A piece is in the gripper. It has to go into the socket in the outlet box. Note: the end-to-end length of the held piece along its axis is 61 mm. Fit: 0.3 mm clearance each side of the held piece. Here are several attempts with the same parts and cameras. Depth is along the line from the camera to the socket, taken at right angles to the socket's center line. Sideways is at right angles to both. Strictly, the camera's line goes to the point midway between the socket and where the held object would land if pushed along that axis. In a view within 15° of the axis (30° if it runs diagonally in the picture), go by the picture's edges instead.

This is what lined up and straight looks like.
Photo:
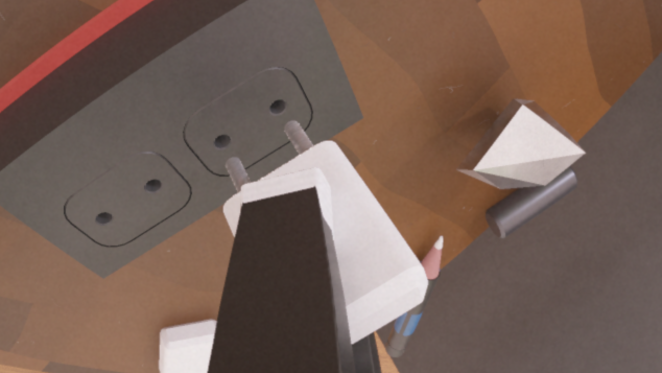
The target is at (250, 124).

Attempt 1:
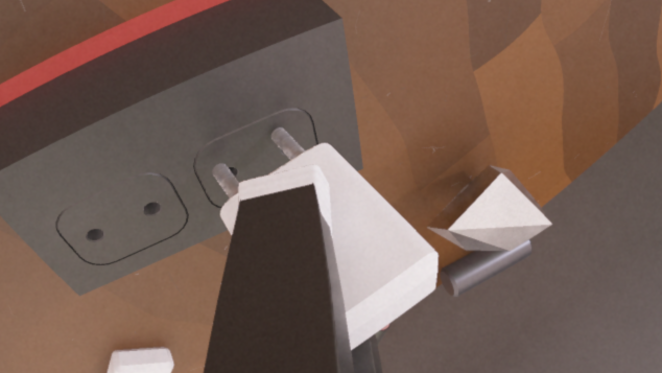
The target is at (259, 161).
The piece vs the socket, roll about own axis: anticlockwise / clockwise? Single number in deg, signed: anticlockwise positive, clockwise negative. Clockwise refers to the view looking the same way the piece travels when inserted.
2.2
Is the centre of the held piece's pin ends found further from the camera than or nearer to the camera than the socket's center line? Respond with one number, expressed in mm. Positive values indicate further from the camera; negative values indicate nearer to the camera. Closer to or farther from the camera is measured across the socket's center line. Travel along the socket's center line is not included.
-8
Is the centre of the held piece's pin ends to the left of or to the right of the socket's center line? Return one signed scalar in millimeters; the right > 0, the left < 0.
-2

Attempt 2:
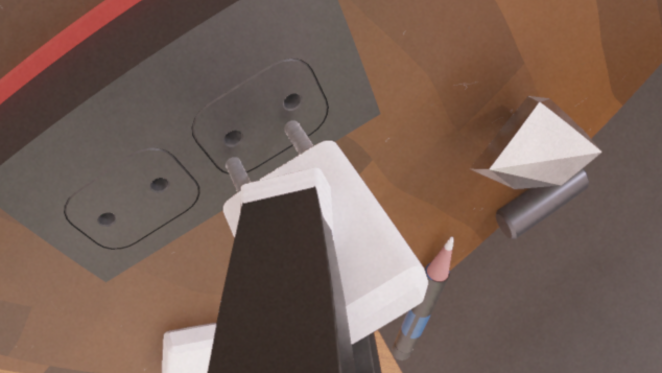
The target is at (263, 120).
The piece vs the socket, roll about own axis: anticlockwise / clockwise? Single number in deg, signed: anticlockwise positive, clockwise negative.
0.1
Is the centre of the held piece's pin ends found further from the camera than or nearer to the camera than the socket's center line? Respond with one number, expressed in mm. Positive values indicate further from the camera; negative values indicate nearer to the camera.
5
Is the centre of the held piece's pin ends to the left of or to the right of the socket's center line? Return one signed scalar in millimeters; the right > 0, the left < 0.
-4

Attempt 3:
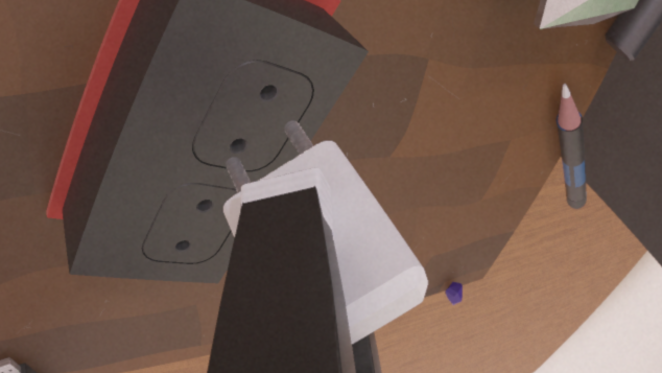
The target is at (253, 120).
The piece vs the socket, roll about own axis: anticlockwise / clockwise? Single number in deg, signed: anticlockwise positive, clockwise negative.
-35.3
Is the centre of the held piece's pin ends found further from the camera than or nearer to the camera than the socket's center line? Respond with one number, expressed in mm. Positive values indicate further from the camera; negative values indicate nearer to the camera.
2
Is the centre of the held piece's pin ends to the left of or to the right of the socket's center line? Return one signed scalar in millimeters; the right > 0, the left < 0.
-1

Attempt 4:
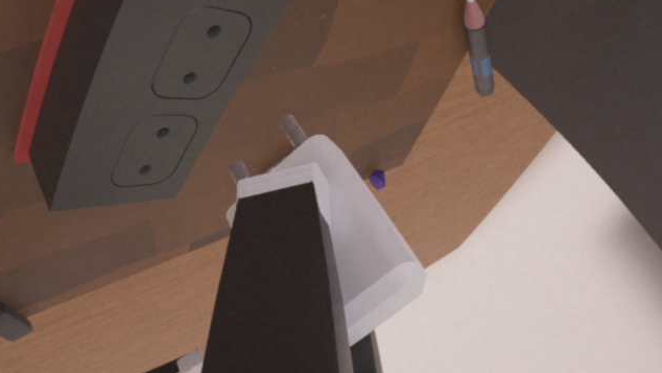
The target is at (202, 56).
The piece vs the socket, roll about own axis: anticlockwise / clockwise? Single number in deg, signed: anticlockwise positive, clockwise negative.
-23.4
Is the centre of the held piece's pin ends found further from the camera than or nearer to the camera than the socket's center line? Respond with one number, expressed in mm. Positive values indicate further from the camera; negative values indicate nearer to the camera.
-3
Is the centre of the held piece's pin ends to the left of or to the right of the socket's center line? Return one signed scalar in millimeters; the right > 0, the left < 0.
-2

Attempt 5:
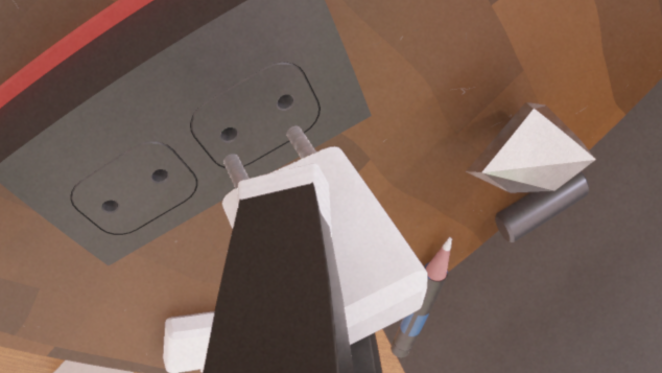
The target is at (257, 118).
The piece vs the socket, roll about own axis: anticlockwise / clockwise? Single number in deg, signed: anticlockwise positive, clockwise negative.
-10.8
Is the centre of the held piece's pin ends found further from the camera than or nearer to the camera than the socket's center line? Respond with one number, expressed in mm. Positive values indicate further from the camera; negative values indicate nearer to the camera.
0
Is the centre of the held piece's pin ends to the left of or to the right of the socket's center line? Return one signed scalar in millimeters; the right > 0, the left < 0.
-2

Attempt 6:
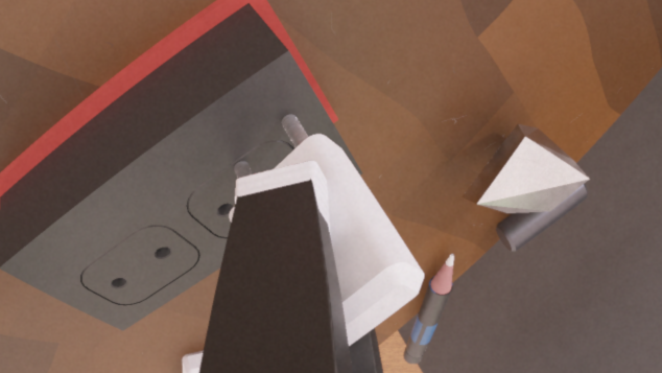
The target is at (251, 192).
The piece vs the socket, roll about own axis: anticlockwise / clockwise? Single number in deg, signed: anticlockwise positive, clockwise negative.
14.0
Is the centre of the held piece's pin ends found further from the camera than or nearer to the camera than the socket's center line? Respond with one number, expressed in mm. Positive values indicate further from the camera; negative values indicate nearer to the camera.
-16
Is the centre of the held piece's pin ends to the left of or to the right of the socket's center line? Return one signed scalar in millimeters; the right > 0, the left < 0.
10

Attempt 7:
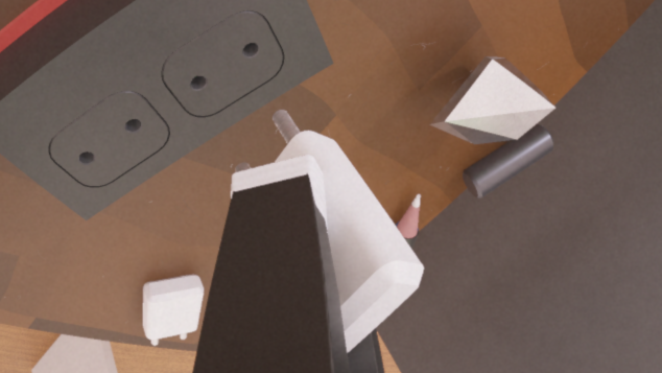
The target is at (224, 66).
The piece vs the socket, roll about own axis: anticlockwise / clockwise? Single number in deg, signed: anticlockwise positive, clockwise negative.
29.3
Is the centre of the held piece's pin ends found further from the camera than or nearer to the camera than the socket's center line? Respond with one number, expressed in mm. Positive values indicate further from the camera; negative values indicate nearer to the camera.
6
